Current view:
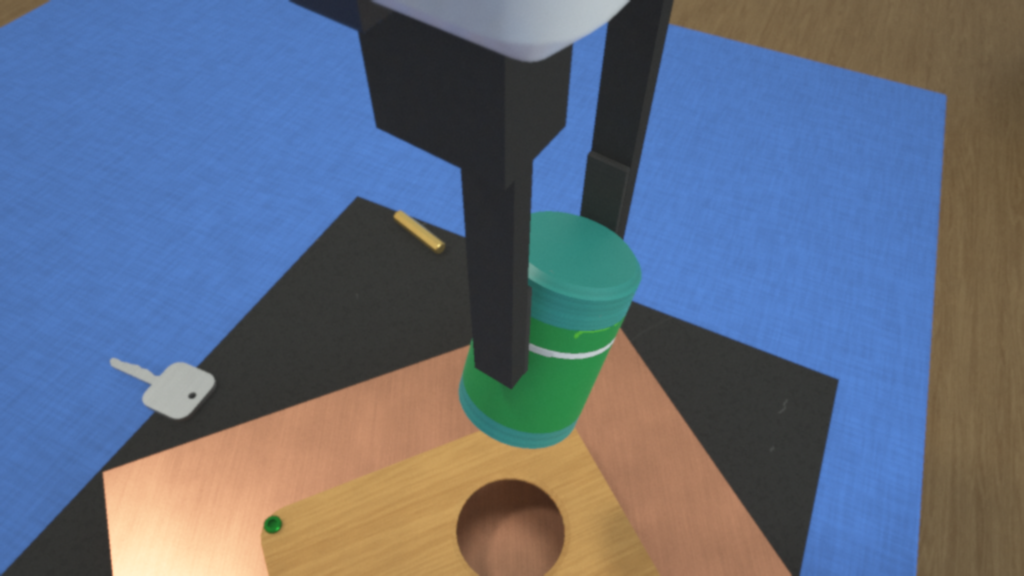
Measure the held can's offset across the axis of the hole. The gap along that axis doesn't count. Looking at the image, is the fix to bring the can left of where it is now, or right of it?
The fix is to bring it right.
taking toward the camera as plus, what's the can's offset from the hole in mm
-3.2 mm
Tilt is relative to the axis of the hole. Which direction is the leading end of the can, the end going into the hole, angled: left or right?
left
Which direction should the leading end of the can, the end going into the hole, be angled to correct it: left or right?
right
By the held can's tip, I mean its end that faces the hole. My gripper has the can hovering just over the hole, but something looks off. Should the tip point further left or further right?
Further right.
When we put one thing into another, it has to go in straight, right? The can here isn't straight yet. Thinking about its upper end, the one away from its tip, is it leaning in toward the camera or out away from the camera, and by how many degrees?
Out away from the camera, 14 degrees.
